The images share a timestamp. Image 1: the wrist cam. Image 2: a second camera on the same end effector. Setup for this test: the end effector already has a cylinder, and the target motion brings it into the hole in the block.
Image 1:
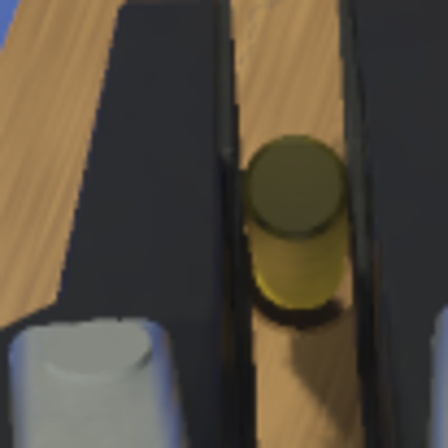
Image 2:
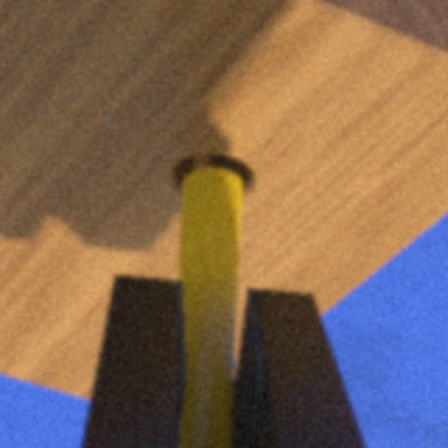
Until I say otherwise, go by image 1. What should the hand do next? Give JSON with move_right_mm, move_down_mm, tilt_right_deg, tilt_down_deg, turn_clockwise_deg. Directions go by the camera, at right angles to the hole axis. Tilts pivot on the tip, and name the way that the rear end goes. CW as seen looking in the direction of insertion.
{"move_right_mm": 0.1, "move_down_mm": 0.2, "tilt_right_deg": 0, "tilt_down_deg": 0, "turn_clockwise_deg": 0}
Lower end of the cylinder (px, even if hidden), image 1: [300, 264]
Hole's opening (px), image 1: [301, 267]
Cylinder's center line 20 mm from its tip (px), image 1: [297, 217]
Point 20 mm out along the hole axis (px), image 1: [298, 221]
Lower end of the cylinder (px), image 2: [212, 181]
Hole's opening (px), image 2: [212, 179]
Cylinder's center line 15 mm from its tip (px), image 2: [205, 310]
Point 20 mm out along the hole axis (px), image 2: [202, 353]
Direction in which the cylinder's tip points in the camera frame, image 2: [0.04, -0.85, 0.53]
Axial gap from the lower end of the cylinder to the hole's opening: 0.2 mm
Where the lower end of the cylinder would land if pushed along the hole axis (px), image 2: [213, 180]
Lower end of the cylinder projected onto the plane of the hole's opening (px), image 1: [300, 265]
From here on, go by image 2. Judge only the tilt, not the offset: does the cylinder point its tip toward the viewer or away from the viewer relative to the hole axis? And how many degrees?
0°
